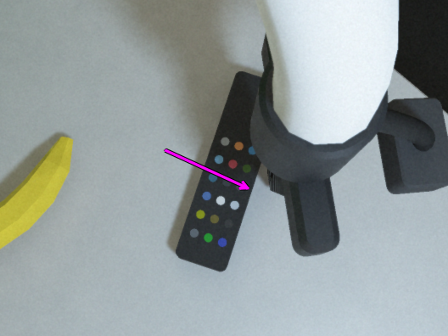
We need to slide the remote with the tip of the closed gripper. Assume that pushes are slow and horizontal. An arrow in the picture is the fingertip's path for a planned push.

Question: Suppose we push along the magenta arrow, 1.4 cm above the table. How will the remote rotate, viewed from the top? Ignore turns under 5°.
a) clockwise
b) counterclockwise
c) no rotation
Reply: b
